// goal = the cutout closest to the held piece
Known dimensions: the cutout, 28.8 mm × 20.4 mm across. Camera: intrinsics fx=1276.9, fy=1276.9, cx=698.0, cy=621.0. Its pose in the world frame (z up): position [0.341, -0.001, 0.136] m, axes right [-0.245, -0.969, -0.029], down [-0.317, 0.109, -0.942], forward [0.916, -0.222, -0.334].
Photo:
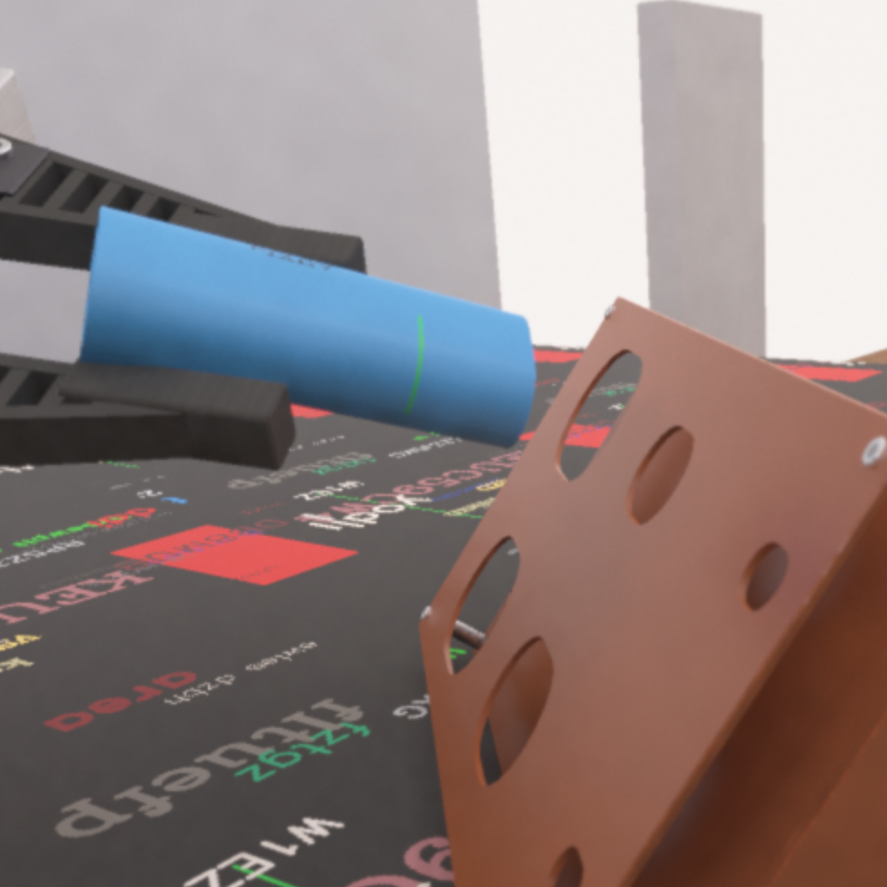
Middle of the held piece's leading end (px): [513, 381]

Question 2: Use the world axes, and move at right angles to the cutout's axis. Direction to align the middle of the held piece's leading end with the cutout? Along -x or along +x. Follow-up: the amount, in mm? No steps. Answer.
-x, 9.2 mm

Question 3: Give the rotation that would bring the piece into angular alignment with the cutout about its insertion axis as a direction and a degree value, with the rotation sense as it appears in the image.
anticlockwise 34 deg
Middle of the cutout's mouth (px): [658, 474]

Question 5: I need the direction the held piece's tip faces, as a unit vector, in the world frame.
[0.18, -0.94, -0.30]

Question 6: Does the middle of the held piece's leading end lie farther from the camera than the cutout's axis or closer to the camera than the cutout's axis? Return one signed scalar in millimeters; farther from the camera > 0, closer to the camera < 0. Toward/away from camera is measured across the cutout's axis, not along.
9.1

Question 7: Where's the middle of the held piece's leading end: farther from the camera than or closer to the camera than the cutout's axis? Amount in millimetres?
Farther, 9.1 mm
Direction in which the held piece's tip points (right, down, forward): [0.87, 0.13, 0.47]
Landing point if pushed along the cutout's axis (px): [648, 464]

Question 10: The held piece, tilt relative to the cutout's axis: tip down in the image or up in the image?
Up

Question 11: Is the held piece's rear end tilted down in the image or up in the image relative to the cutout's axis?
Down

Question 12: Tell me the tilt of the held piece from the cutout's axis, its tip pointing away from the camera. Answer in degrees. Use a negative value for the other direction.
9
